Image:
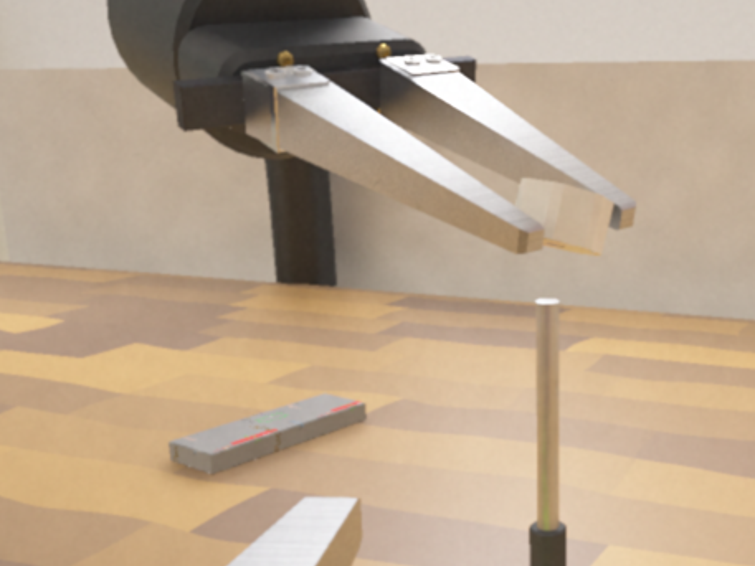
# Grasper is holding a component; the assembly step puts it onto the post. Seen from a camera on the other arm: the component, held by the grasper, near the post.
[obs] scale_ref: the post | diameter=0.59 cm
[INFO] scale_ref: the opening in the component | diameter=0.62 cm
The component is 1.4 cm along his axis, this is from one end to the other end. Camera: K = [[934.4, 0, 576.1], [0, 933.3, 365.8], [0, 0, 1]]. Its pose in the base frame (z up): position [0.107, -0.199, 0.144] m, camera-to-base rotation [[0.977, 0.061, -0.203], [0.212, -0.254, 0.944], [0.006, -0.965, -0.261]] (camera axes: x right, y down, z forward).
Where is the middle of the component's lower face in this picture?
(553, 244)
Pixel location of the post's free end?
(547, 301)
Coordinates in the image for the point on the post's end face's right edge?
(559, 301)
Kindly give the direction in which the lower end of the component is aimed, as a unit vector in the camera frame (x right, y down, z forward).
[-0.23, 0.97, 0.05]
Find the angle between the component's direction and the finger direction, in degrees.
74
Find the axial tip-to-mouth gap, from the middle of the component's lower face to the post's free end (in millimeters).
14.1
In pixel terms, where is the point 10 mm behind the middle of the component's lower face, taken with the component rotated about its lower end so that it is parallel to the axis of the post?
(553, 204)
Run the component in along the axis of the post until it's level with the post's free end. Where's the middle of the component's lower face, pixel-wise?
(553, 300)
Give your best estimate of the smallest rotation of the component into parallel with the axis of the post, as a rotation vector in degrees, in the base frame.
[14, -10, 0]
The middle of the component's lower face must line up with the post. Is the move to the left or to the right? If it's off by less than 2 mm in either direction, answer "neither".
neither
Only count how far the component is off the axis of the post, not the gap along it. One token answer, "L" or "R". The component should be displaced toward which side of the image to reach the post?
L
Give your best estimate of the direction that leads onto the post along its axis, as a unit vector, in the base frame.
[0.00, 0.00, -1.00]
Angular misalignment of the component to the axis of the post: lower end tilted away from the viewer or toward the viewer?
Toward
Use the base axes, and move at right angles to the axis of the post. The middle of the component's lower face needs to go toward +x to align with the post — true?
No
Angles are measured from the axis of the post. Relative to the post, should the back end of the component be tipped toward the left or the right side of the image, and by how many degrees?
Toward the left side, 13 degrees
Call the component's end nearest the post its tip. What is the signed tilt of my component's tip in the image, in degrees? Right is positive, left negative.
-13°
